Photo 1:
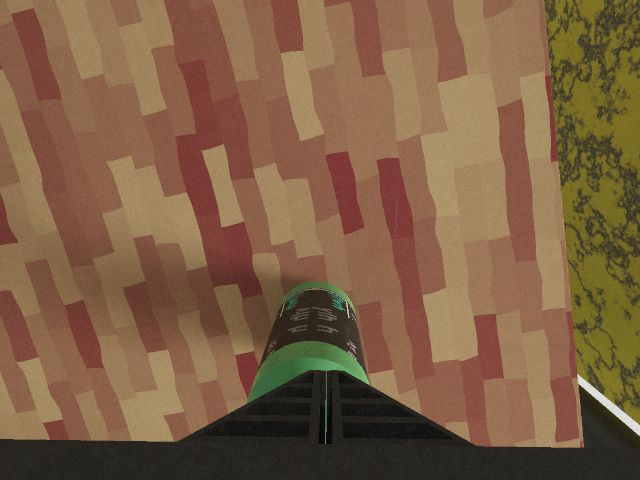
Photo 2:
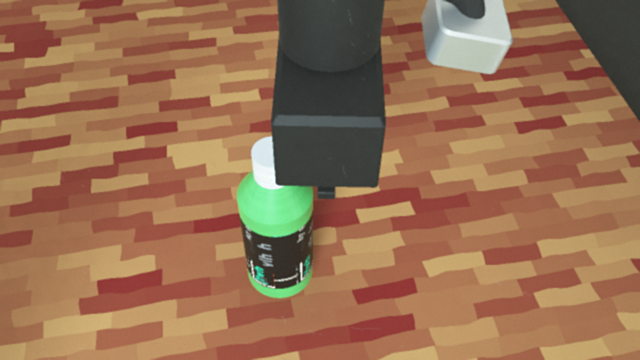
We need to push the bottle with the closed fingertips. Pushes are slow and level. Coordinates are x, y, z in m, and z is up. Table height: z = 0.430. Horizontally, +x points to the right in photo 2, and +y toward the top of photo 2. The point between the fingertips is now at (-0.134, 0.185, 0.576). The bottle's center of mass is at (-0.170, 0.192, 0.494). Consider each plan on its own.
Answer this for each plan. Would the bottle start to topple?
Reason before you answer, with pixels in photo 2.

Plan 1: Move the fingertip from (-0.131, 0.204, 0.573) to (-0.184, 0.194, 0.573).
Center of mass: (277, 226)
Path: (329, 149) to (253, 160)
The push is 0.143 m up, and the edge of the base is 0.028 m past the center of mass.
Tipping takes table friction over about 0.2, and most tables have more.
Answer: Yes

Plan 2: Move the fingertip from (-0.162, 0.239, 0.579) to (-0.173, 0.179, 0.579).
Center of mass: (277, 226)
Path: (287, 108) to (267, 172)
The push is 0.149 m up, and the edge of the base is 0.028 m past the center of mass.
Tipping takes table friction over about 0.2, and most tables have more.
Answer: Yes
